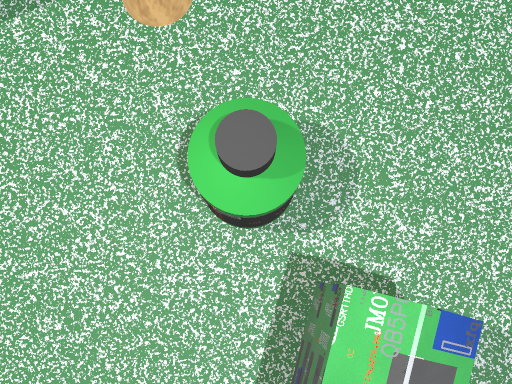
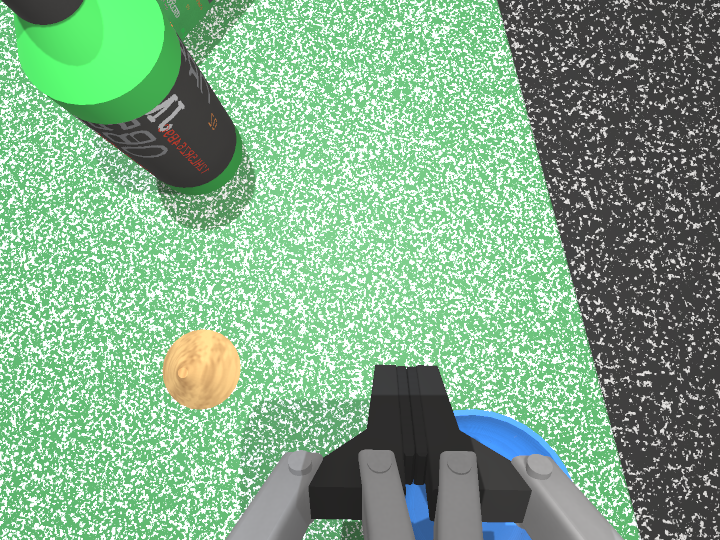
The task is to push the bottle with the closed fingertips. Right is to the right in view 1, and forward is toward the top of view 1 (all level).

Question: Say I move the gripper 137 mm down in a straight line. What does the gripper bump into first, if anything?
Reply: Nothing
